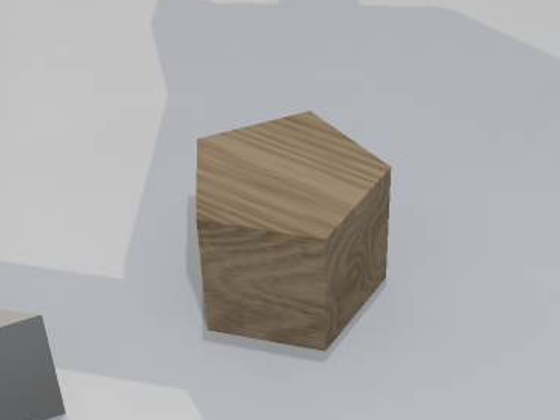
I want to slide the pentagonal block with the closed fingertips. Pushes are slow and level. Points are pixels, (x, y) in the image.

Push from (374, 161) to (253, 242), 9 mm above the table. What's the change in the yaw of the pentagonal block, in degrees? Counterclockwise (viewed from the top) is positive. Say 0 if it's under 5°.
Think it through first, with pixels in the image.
In the image, it goes mostly left.
The center of mass is at (285, 230). Projected to the push's height, it's at (286, 253).
The push's line passes above the center of mass.
Pushing left, above the center of mass, turns it counterclockwise.
Answer: 44
